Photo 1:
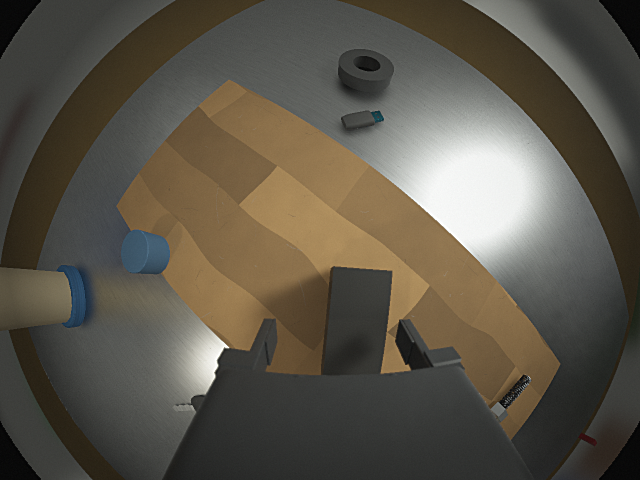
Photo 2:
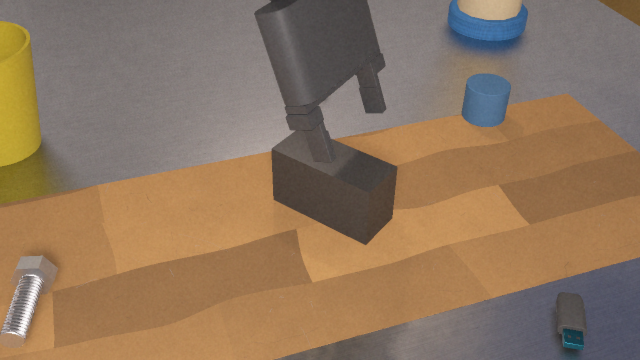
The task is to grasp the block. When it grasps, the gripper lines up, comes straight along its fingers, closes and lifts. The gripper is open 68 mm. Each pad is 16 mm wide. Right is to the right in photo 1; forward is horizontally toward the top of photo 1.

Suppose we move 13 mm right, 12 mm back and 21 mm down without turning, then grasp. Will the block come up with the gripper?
Yes.

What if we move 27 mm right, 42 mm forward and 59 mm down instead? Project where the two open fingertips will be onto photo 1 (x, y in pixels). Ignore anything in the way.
(323, 261) and (404, 262)
